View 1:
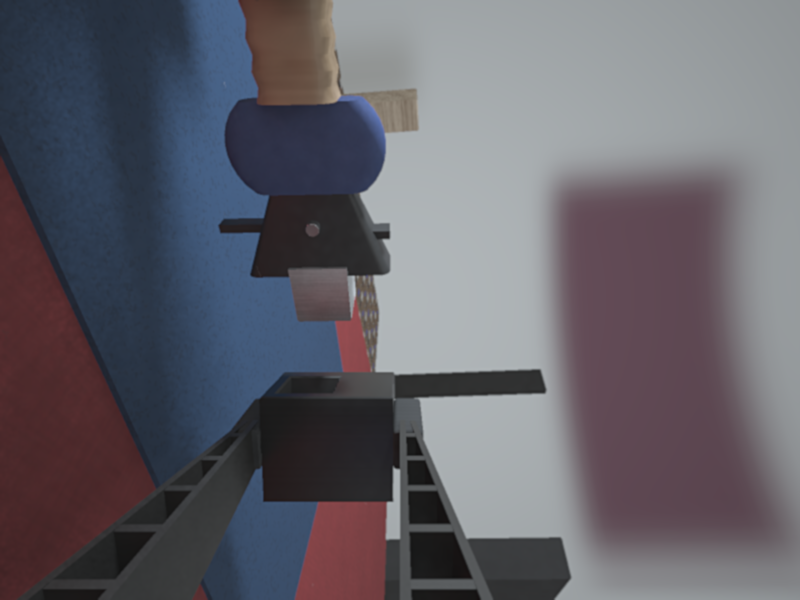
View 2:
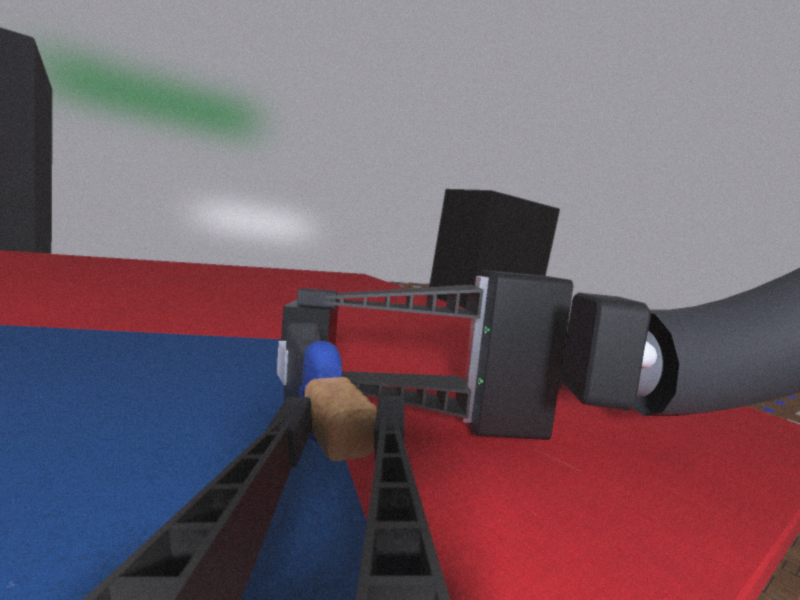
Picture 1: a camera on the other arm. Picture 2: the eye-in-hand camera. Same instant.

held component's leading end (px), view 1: (328, 307)
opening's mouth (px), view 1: (310, 384)
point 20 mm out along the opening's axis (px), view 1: (308, 328)
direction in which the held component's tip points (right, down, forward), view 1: [0.01, 0.84, 0.55]
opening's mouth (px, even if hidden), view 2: (304, 355)
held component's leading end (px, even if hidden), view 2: (293, 356)
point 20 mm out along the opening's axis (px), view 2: (296, 364)
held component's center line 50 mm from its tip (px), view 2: (318, 387)
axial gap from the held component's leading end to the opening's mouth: 2.76 cm
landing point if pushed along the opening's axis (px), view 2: (305, 344)
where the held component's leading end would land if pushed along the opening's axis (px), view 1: (329, 383)

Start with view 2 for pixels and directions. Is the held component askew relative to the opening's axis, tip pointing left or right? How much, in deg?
left, 26°

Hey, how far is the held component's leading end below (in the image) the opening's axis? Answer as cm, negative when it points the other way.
-0.69

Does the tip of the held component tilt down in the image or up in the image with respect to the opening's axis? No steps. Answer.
up

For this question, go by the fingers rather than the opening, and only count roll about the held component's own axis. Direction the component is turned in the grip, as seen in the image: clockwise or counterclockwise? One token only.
clockwise
